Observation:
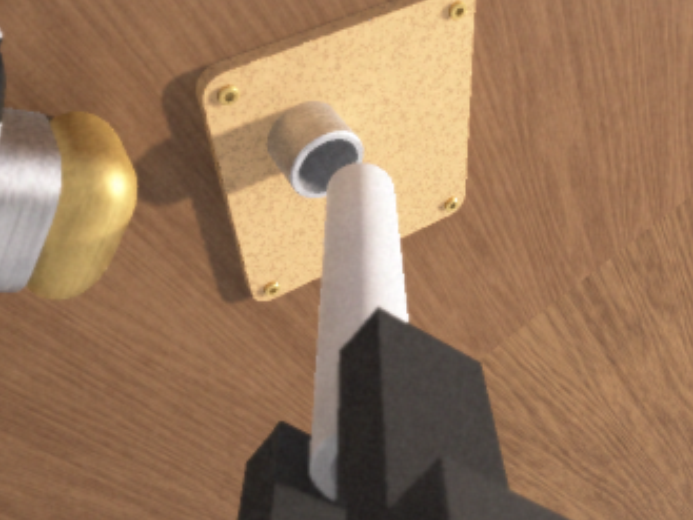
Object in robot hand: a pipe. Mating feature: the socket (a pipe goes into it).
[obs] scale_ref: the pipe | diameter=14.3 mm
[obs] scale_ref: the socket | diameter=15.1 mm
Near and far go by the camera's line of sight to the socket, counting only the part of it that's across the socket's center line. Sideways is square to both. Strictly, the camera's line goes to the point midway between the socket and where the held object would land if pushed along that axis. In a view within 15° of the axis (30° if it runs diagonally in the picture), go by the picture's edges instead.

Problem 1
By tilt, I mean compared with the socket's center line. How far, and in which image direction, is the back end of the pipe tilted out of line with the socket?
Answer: 17° to the left
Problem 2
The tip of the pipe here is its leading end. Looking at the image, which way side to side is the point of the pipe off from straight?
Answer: Right
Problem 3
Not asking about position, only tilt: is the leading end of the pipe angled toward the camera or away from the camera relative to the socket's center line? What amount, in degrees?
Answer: away, 27 degrees
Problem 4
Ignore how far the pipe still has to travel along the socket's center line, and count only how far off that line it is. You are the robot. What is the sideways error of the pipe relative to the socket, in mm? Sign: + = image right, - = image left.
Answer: +2.0 mm
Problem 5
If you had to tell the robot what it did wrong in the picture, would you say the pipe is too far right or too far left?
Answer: I'd say it's too far right.
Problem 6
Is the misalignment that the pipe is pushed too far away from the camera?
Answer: No
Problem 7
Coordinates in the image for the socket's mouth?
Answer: [328, 166]
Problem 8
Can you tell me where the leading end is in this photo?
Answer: [360, 192]
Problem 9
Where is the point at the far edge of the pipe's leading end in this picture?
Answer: [374, 218]
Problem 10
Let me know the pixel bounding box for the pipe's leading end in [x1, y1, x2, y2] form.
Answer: [326, 162, 394, 221]
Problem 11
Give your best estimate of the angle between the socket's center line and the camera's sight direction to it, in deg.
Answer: 48 degrees
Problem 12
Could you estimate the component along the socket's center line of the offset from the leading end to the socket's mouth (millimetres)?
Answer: 12.6 mm
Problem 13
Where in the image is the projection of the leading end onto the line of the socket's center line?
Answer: [355, 201]
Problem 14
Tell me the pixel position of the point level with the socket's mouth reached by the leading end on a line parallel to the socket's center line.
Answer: [333, 158]
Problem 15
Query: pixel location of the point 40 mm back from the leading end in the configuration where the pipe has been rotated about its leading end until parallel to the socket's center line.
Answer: [469, 330]
